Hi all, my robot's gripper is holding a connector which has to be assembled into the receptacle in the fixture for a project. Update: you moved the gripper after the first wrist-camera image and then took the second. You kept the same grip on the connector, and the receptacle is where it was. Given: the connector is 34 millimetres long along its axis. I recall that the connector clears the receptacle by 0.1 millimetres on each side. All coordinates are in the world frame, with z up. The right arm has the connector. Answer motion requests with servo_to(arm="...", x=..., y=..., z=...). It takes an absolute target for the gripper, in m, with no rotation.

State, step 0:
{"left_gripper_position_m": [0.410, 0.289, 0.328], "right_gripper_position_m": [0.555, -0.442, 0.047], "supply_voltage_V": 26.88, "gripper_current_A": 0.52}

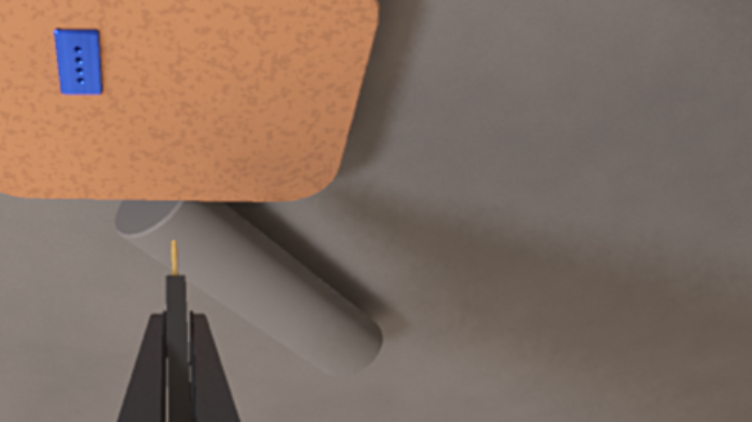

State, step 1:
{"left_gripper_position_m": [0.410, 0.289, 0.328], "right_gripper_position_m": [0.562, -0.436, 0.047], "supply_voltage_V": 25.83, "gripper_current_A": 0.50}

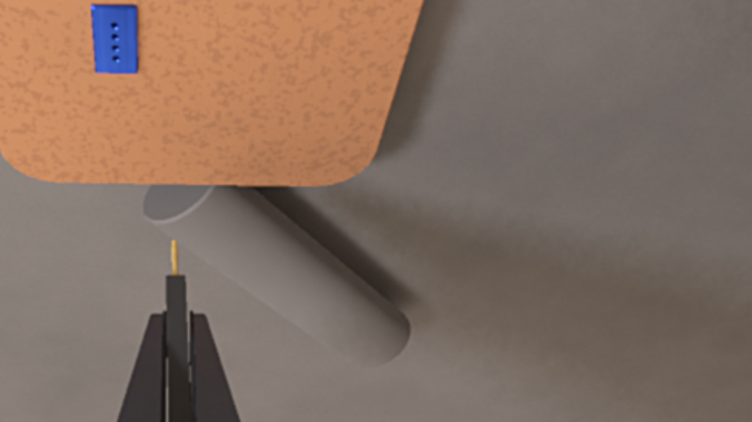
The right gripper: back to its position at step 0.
servo_to(arm="right", x=0.555, y=-0.442, z=0.047)
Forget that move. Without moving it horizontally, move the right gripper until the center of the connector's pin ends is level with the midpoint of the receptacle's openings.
servo_to(arm="right", x=0.562, y=-0.436, z=0.028)
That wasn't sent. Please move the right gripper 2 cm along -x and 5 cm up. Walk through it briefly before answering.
Now at [0.562, -0.436, 0.047]
Move by [-0.020, 0.000, 0.050]
x: 0.562 - 0.020 = 0.542
y: -0.436 + 0.000 = -0.436
z: 0.047 + 0.050 = 0.097
Answer: servo_to(arm="right", x=0.542, y=-0.436, z=0.097)
